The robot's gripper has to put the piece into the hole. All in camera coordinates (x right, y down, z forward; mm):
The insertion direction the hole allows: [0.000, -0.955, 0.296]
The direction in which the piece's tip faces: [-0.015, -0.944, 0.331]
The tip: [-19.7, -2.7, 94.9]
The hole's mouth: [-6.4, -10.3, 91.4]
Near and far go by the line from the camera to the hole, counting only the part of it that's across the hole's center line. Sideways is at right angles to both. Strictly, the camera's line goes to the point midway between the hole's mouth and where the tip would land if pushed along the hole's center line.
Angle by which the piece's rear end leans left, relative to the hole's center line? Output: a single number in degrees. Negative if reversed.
-0.6
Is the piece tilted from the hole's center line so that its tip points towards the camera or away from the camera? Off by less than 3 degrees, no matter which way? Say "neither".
neither
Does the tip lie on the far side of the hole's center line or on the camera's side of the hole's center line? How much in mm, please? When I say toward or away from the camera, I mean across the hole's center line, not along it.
far side, 7.5 mm
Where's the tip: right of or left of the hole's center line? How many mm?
left, 12.3 mm
